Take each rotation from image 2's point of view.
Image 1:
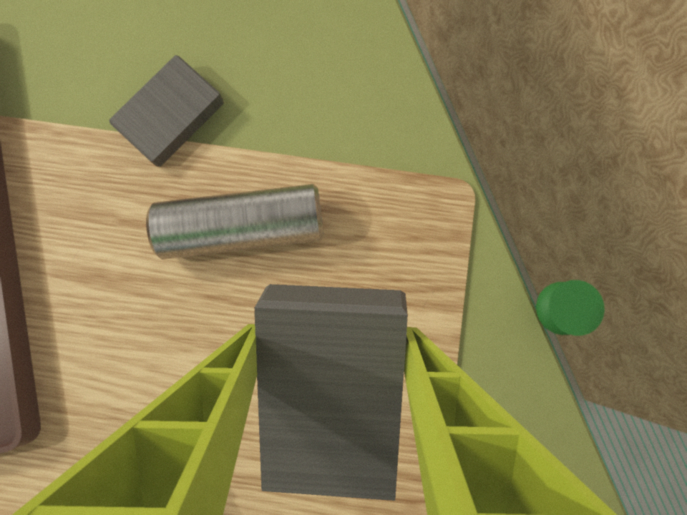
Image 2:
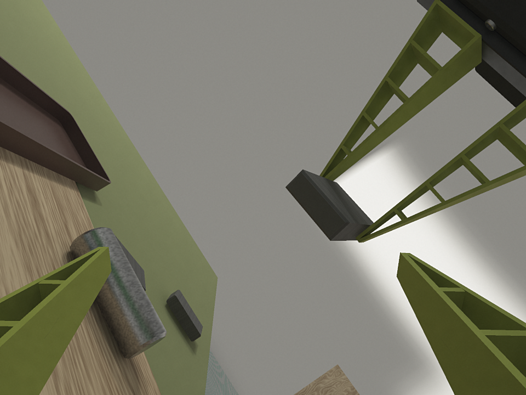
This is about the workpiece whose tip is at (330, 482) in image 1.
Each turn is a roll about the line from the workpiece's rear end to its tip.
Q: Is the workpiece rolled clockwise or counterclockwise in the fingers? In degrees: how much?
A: Counterclockwise, 4°
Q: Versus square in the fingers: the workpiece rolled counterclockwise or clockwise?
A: Counterclockwise
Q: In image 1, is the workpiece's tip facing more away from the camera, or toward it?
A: Away
